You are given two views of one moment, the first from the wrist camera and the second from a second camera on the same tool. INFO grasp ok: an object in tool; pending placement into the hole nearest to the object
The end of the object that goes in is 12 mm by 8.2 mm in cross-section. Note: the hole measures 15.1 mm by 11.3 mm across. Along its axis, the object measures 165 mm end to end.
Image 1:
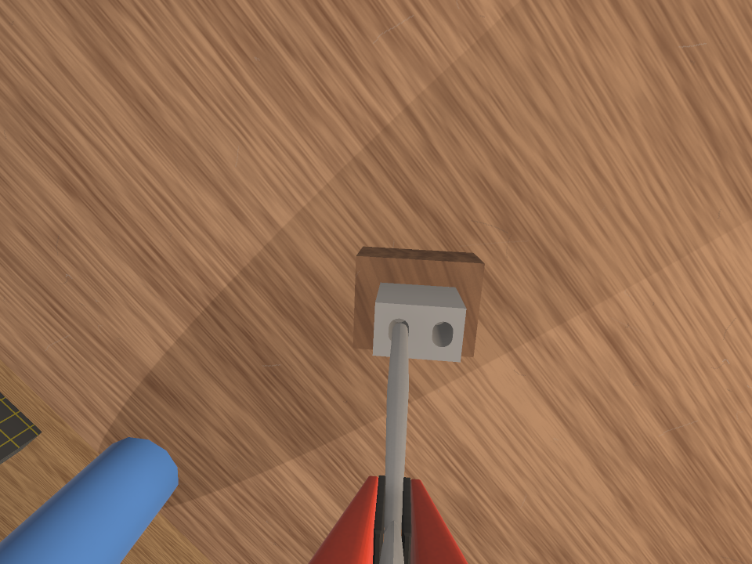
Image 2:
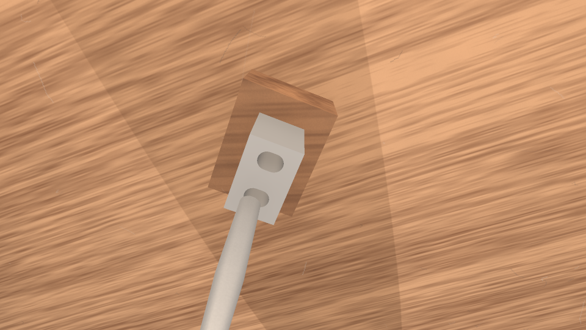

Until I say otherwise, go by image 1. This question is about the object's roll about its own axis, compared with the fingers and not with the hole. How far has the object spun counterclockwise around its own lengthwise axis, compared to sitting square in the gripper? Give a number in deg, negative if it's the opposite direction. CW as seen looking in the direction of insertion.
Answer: -1
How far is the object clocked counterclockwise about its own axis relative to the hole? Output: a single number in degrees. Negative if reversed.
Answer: 0
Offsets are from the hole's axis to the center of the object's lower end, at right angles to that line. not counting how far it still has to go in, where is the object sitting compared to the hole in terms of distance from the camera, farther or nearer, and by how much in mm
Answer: nearer, 2.6 mm
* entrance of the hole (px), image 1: [398, 331]
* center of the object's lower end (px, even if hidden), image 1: [400, 331]
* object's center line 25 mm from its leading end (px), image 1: [399, 350]
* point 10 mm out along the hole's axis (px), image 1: [398, 338]
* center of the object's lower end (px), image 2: [251, 200]
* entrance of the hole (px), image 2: [256, 197]
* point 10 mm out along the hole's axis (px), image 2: [254, 206]
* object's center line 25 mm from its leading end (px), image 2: [244, 224]
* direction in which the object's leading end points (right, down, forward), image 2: [0.03, -0.40, 0.92]
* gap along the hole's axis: 5.9 mm
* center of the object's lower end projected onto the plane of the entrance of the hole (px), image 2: [252, 195]
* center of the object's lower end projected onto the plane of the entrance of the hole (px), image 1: [400, 327]
